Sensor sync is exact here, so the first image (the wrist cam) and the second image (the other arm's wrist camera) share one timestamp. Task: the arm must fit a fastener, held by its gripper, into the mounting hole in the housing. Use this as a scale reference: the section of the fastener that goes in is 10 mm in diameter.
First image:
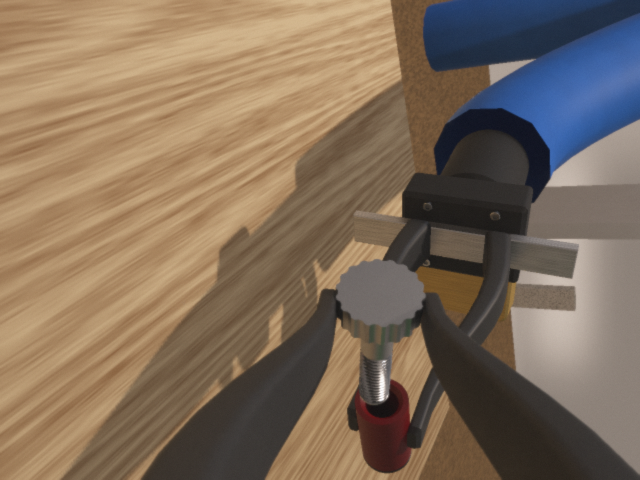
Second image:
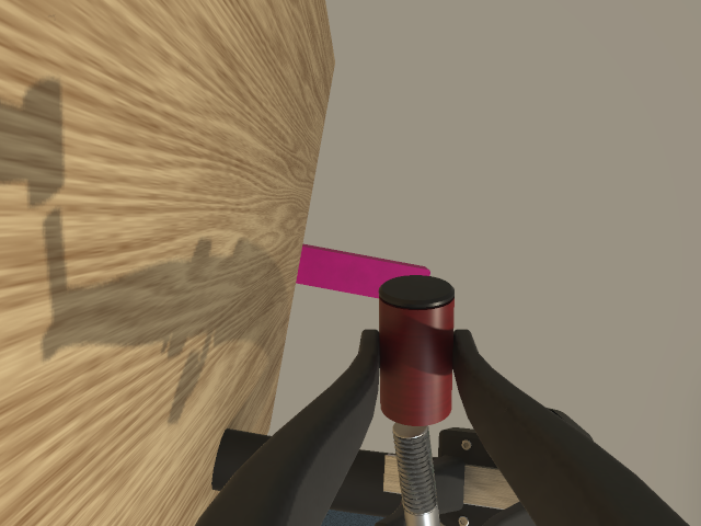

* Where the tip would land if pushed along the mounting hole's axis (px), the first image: [375, 405]
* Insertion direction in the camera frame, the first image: [0.12, 0.76, 0.64]
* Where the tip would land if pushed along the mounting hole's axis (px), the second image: [410, 400]
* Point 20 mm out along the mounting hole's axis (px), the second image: [415, 470]
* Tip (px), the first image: [373, 392]
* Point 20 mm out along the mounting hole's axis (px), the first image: [378, 364]
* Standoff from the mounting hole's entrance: 0.0078 m
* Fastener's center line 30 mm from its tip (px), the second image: [421, 516]
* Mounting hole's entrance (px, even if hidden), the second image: [415, 406]

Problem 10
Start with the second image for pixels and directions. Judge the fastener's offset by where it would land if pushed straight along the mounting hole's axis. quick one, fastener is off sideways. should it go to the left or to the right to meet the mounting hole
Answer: to the right

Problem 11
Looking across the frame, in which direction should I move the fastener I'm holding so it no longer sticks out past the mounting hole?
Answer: To the right.
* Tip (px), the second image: [410, 426]

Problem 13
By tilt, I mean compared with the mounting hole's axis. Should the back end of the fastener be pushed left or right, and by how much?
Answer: Left, 6°

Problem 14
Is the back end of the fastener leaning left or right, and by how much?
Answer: Right, 6°
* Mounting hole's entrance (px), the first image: [381, 400]

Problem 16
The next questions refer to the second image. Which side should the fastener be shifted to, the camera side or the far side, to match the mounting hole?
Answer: The camera side, 2.6 mm.
